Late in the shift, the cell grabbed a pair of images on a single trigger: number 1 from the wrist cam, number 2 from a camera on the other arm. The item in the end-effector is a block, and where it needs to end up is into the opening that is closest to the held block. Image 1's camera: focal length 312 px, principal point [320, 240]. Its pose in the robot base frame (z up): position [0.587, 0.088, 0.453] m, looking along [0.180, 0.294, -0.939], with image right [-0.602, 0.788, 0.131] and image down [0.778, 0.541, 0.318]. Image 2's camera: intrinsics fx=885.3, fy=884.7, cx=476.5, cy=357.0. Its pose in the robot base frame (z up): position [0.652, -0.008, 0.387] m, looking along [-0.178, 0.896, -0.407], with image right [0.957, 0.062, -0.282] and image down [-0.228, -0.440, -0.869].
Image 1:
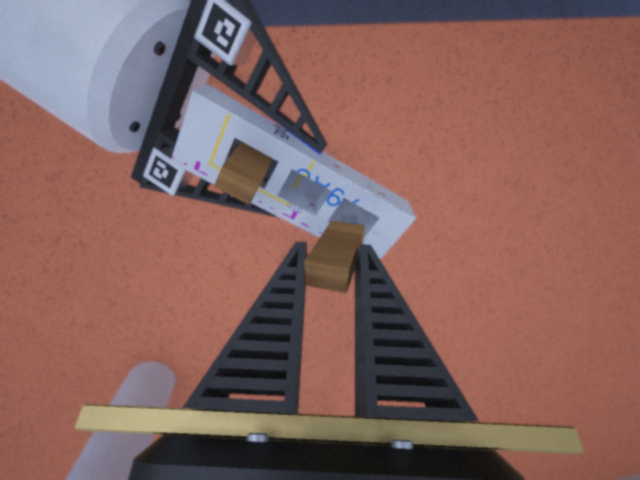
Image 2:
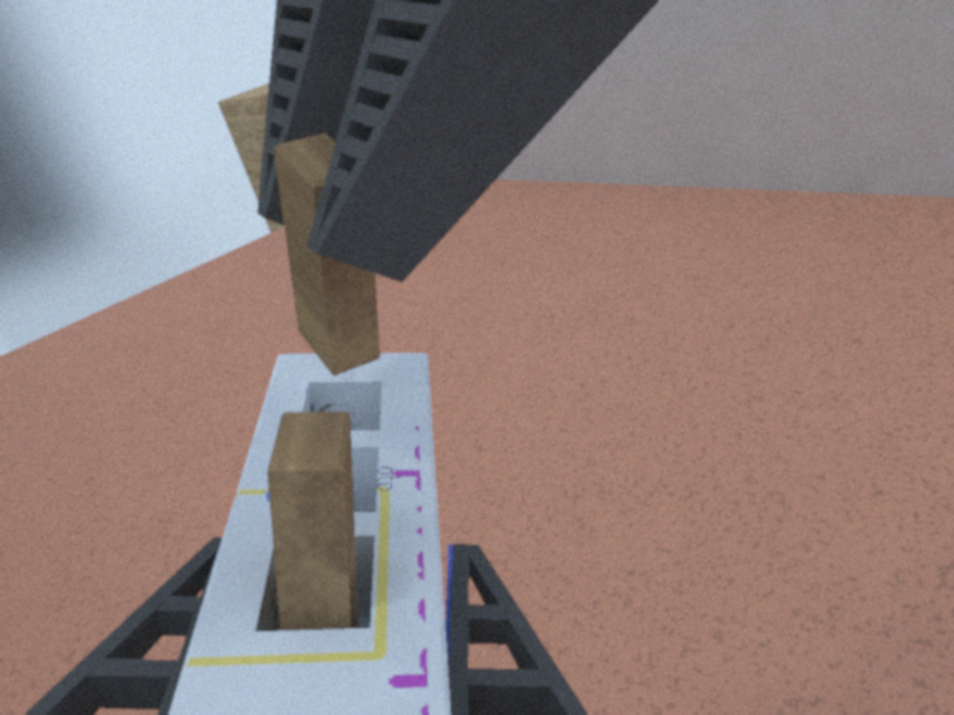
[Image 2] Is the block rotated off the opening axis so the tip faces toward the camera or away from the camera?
away

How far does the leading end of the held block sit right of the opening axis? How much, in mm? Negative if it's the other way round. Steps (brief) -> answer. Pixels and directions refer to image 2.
Tip at [339, 347], opening at [342, 405]
Gap along the axis ≈ 13.5 mm
Pushed straight in, it lands at [341, 414]
Its miss has a component of 1.0 px left
Scale that way ≈ 5.41 px/mm
Offset = 1.0 / 5.41 = 0.2 mm
Answer: -0.2

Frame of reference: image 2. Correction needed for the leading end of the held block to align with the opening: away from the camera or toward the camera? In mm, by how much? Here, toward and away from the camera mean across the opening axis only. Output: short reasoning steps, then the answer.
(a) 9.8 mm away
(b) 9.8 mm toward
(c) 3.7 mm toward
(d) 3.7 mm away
Image 2: tip at [339, 347], opening at [342, 405]
Image 1: tip at [347, 232], opening at [353, 219]
Let g be the gap along the axis, d the offset away from image 2's camera, and s the offset to the right in image 2
s ≈ -0.2 mm
In image 2 it looks 10.3 mm out along the axis: 0.89 g + 0.46 d = 10.3
In image 1 it looks -3.0 mm across the axis (right is positive): 0.83 d - 0.56 s = -3.0
Solving: g = 13.5 mm, d = -3.7 mm
Answer: d

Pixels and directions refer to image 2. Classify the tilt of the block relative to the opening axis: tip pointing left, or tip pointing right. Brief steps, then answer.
Tip at [339, 347]
30 mm back along its center line: [324, 201]
If it were straight, that would be at [332, 181]
The difference has a component of 8.1 px left
At about 6.3 px/mm, that's 8.1 / 6.3 = 1.3 mm
Its tail end leans asin(1.3 / 30) = 2° that way, so its tip points right
Answer: right

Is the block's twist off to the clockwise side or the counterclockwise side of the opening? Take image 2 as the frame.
counterclockwise

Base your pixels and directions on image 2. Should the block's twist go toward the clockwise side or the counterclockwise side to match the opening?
clockwise

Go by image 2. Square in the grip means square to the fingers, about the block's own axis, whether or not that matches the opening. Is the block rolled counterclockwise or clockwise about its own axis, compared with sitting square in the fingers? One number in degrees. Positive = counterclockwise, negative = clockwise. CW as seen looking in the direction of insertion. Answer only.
0
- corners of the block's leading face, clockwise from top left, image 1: [332, 221], [363, 225], [361, 242], [331, 238]
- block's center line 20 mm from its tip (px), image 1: [337, 253]
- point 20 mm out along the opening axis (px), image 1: [355, 244]
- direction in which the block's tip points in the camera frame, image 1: [0.26, -0.40, 0.88]
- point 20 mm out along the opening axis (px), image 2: [338, 306]
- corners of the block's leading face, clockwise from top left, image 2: [303, 335], [342, 321], [375, 360], [335, 375]
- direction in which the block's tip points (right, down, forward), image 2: [-0.02, 0.76, 0.65]
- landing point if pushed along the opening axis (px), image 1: [346, 216]

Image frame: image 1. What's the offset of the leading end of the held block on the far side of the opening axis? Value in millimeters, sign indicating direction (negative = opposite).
-2.1

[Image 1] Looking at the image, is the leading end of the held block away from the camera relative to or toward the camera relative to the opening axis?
toward
